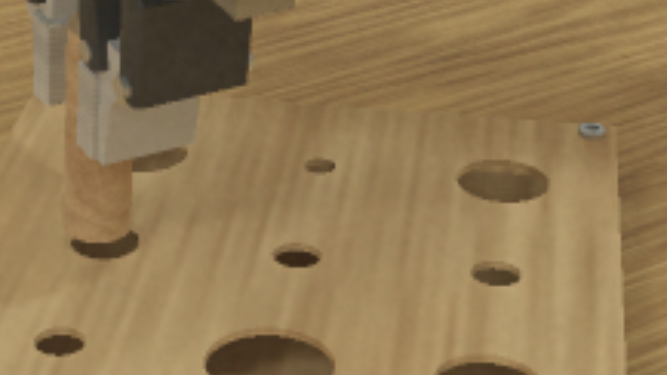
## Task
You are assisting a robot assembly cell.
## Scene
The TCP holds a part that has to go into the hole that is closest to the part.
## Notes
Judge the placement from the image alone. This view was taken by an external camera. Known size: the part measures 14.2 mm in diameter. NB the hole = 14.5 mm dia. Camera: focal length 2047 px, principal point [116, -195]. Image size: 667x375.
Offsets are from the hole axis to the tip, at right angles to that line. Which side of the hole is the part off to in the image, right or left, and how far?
Left, 2 mm
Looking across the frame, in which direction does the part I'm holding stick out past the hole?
To the left.
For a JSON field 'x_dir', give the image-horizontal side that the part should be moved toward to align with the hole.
right
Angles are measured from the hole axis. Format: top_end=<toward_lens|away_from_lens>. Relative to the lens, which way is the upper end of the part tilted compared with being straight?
top_end=toward_lens
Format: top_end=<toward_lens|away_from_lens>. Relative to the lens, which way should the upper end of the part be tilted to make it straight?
top_end=away_from_lens
